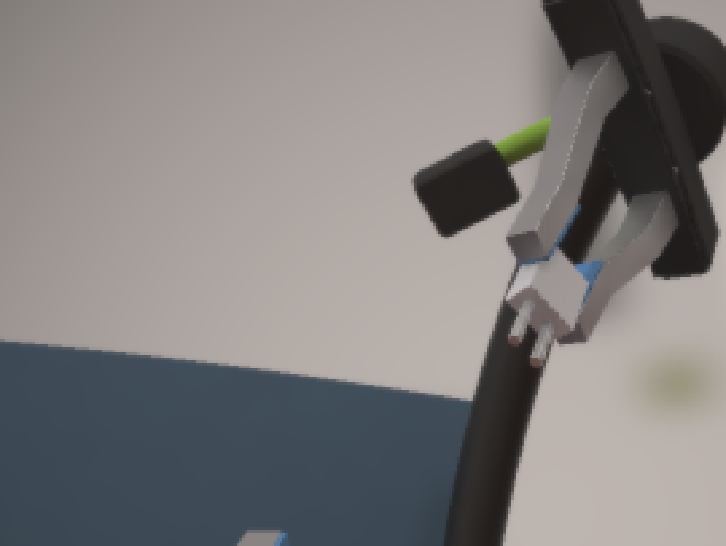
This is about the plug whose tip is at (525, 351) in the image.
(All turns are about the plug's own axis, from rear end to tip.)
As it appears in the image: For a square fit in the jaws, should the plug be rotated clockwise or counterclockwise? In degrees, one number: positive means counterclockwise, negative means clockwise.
-17.6

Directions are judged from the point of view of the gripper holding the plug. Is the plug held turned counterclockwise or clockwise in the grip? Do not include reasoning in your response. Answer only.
Clockwise

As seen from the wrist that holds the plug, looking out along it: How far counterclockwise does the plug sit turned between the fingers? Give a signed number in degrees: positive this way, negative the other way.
-17.6

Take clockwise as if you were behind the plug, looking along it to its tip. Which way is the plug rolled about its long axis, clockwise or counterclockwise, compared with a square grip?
Clockwise
